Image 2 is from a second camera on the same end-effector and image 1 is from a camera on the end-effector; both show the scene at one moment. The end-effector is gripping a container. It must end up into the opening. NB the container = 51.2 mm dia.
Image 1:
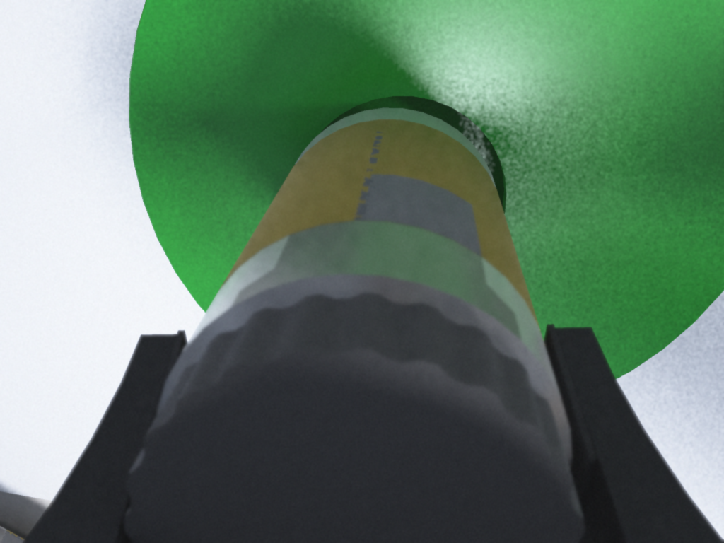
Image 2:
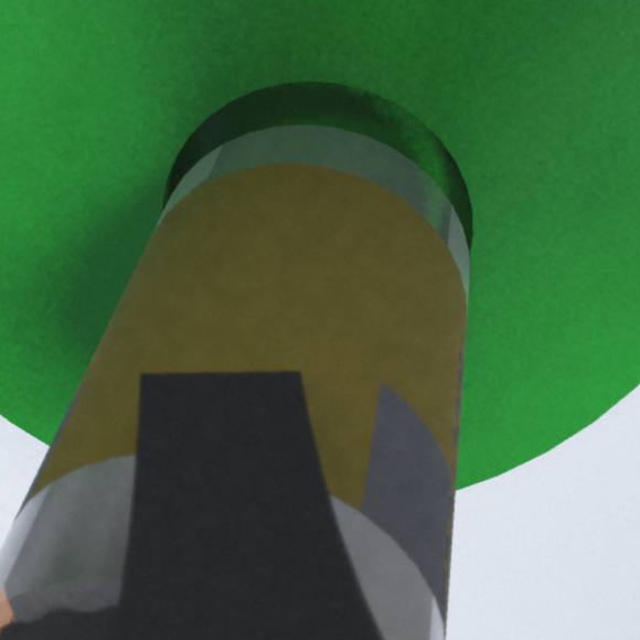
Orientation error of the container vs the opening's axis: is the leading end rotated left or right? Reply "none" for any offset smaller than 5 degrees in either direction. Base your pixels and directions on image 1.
none
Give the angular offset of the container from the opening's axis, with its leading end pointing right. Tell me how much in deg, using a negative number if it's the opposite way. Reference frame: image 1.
+3
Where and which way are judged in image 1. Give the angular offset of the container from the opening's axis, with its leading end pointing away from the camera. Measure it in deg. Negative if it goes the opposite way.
+1
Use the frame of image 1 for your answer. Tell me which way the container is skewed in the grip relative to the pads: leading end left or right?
Right
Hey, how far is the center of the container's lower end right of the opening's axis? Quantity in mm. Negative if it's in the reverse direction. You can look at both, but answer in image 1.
-2.5
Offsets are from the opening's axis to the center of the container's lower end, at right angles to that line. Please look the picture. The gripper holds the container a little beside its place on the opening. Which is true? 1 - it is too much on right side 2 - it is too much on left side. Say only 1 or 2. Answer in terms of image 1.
2
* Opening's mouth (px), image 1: (400, 201)
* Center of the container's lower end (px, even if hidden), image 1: (390, 212)
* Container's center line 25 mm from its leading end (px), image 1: (386, 251)
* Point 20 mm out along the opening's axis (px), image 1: (402, 230)
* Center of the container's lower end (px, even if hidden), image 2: (310, 262)
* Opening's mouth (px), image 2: (312, 230)
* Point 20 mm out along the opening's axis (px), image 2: (296, 292)
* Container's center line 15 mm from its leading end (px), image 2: (297, 313)
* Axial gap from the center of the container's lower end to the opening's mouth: 6.2 mm
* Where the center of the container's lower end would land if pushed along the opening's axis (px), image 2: (315, 244)
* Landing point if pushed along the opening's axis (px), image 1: (390, 204)
